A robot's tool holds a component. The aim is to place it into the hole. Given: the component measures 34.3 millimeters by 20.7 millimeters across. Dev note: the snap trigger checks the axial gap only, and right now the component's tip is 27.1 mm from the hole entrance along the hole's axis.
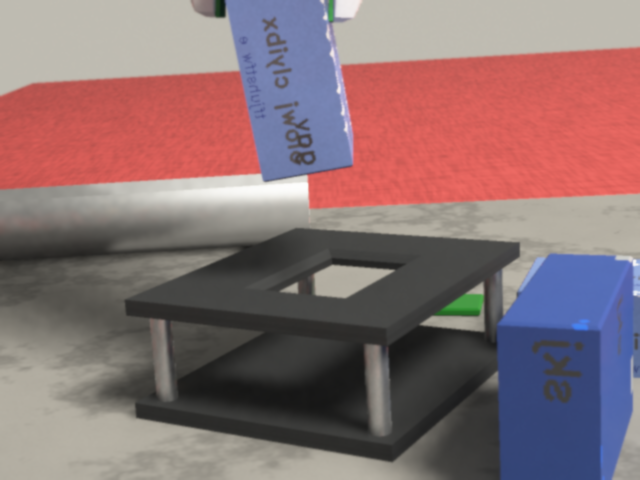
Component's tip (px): (310, 159)
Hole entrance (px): (336, 271)
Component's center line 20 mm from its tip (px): (294, 77)
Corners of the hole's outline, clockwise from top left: (255, 286), (331, 250), (411, 256), (341, 294)
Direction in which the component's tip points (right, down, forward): [0.19, 0.95, 0.26]
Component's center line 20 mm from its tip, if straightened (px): (305, 75)
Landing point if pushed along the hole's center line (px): (317, 268)
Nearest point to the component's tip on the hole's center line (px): (329, 160)
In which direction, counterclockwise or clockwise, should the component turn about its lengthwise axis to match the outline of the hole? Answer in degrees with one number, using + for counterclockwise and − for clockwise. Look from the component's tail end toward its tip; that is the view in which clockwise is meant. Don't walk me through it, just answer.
-27.5
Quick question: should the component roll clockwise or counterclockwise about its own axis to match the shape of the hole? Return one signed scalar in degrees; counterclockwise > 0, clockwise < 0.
-27.5
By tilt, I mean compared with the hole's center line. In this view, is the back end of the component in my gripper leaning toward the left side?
Yes
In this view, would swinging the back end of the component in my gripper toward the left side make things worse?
Yes
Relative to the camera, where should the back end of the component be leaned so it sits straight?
Away from the camera
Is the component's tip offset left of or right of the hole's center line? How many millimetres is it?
4.5 mm left
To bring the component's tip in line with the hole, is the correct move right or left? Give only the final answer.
Right
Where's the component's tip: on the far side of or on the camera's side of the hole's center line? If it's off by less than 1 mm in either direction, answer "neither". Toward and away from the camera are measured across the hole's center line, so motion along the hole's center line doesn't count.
Far side
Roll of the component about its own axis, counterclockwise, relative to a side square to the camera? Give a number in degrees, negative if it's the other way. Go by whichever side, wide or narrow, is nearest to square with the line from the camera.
-4.3
